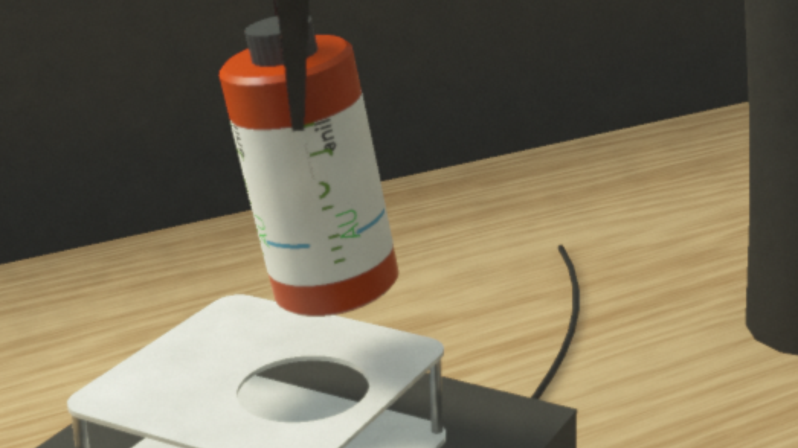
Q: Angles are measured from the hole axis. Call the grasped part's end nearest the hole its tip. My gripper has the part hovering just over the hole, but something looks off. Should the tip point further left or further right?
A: Further left.
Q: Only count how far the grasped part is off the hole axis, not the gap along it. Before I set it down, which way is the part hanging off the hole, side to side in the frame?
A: Right
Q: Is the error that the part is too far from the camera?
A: Yes
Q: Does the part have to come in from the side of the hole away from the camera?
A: Yes
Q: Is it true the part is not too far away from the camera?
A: No
